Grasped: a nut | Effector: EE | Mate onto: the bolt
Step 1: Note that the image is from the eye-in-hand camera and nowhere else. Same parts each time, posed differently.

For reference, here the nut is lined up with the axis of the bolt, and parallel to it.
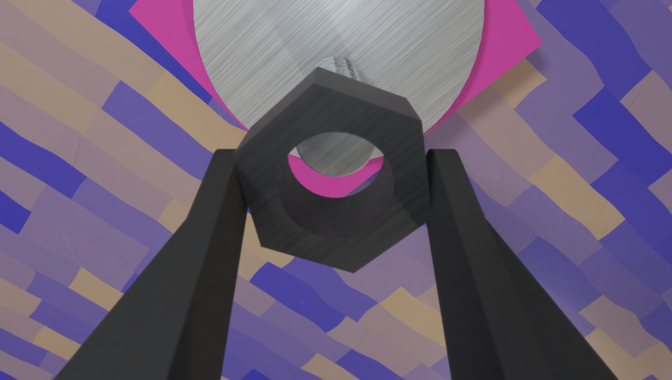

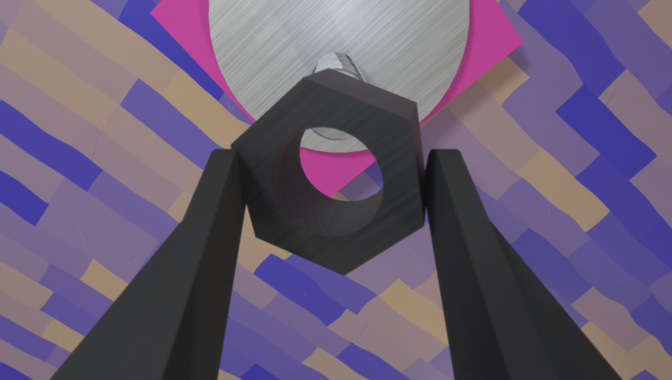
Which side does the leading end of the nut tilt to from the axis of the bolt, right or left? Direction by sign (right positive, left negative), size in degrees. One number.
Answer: 13.4
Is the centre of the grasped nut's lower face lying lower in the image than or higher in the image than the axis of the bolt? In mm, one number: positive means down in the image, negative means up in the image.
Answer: 6.0
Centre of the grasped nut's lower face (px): (345, 156)
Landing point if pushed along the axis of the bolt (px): (343, 127)
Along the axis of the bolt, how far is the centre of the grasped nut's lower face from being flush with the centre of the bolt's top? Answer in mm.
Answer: Hard to tell from nearly end-on: about 20 to 33 mm. A side view would settle it.

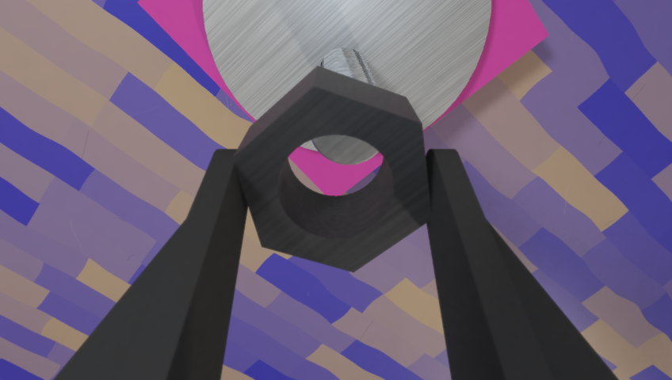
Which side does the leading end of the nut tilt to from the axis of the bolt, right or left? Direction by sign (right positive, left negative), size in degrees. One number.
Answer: -0.1
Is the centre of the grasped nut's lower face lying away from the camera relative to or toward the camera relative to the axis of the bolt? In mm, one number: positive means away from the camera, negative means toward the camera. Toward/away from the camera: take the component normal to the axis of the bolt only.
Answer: 1.5
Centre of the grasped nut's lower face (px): (335, 153)
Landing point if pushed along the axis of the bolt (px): (335, 135)
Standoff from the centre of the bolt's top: 12.3 mm

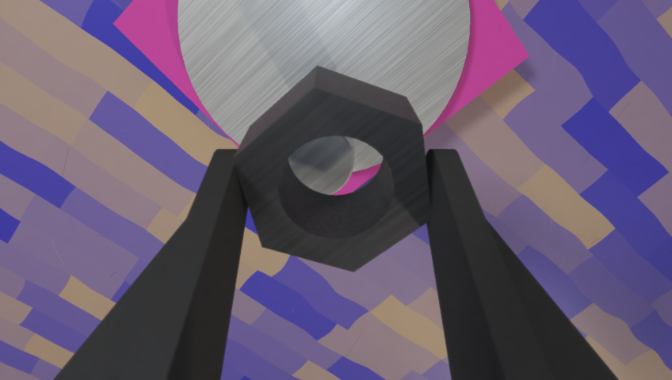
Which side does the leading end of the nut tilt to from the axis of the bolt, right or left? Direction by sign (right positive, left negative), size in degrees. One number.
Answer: -0.6
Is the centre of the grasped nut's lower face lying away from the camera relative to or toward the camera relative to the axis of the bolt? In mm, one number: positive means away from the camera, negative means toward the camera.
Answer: -5.4
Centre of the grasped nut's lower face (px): (335, 152)
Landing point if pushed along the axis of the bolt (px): (335, 141)
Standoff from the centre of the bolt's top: 7.1 mm

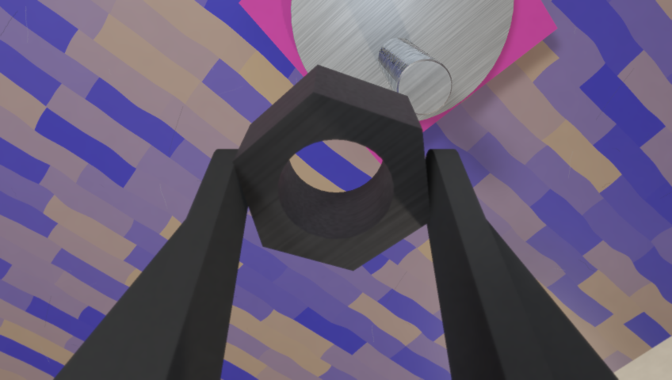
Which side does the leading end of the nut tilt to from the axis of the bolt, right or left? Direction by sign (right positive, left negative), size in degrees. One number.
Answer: 0.3
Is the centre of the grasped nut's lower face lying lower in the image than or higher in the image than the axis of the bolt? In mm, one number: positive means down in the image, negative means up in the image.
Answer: 0.2
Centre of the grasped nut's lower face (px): (336, 151)
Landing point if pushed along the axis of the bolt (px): (335, 88)
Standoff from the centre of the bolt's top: 62.3 mm
